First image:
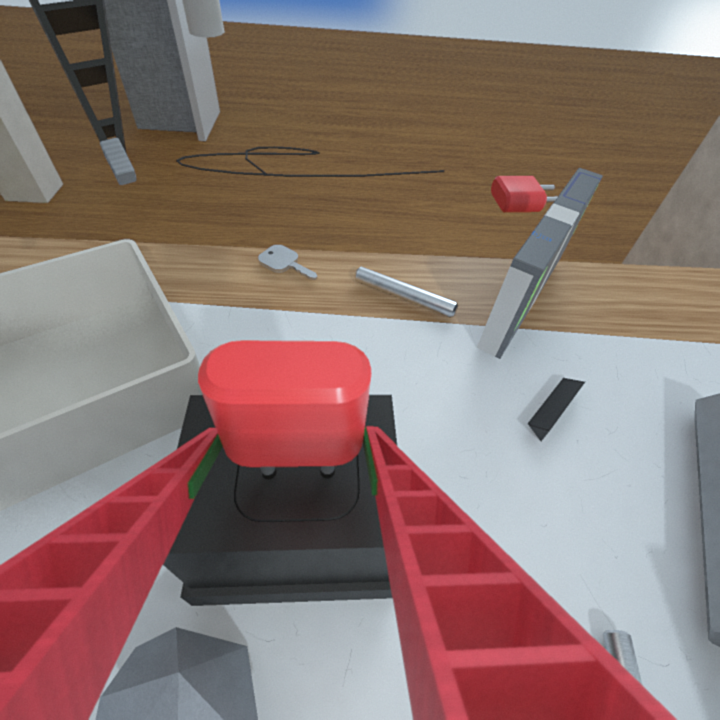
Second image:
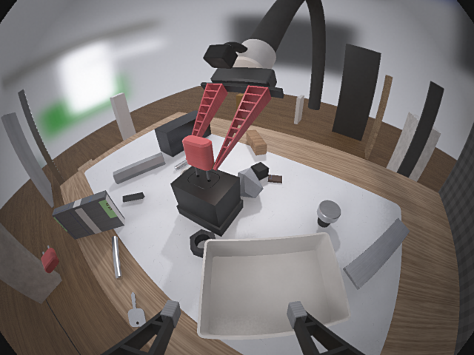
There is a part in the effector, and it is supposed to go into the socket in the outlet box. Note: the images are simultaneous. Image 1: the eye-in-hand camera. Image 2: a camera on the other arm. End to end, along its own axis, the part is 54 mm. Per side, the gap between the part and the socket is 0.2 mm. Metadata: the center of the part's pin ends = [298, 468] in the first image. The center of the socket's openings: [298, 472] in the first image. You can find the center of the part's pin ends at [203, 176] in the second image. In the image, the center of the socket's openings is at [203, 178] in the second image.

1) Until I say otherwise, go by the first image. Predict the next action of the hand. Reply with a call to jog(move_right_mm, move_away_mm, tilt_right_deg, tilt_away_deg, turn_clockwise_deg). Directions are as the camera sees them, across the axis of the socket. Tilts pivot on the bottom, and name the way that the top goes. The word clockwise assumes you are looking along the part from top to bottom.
jog(0.0, 0.2, 0, 0, 0)
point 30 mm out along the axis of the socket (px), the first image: [292, 425]
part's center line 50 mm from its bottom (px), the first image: [287, 375]
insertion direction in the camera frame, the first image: [-0.06, 0.63, 0.78]
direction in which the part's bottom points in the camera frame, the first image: [-0.06, 0.62, 0.78]
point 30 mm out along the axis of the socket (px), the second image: [199, 159]
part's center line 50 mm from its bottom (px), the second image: [196, 142]
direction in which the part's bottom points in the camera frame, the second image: [0.04, 0.76, 0.65]
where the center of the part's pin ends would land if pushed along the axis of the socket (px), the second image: [203, 178]
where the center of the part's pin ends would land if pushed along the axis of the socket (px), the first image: [298, 472]
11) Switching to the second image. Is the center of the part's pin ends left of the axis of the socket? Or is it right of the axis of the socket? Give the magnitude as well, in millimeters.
right, 0.1 mm
